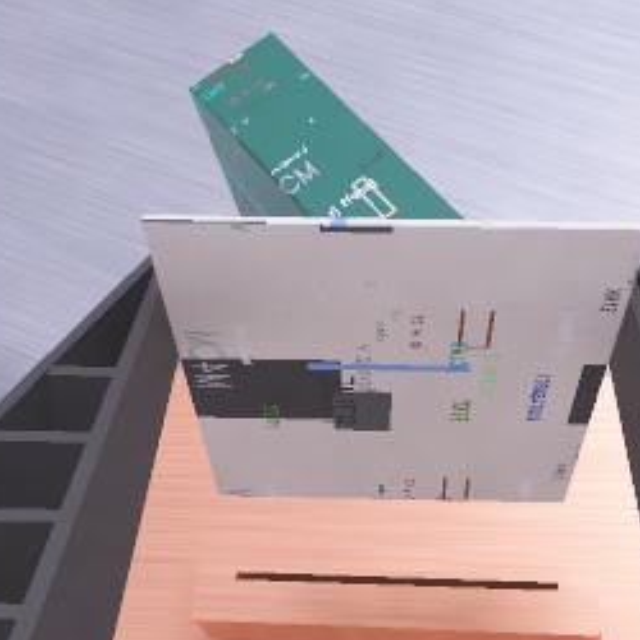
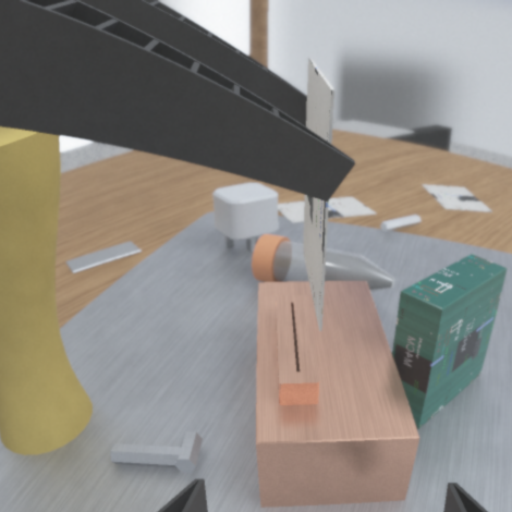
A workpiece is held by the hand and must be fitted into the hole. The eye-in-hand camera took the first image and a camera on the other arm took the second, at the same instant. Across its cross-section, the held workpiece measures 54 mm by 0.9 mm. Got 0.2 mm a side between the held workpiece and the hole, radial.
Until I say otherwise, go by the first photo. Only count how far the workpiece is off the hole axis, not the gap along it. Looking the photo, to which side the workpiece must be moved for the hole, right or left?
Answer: Left
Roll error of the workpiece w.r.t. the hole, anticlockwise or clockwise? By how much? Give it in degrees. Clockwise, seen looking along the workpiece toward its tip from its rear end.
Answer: Anticlockwise, 3°
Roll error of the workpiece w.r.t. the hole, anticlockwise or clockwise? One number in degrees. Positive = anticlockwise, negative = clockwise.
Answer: 3
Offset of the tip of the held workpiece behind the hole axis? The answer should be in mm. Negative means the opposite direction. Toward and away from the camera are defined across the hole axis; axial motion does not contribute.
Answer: 5.1
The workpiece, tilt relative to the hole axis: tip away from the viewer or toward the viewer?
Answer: Away
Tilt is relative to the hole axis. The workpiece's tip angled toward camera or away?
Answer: away
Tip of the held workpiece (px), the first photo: [391, 497]
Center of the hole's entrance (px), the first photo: [394, 581]
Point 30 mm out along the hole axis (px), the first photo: [369, 520]
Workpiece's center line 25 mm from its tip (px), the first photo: [392, 437]
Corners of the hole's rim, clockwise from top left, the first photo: [242, 571], [551, 582], [551, 590], [241, 579]
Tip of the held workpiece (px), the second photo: [311, 288]
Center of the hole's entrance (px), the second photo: [294, 333]
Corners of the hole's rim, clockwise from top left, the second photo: [290, 303], [293, 303], [299, 370], [296, 370]
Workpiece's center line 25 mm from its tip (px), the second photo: [313, 233]
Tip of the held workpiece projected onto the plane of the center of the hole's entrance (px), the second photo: [310, 335]
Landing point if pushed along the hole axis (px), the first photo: [407, 543]
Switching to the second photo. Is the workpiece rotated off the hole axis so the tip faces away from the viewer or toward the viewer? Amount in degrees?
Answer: Away, 7°
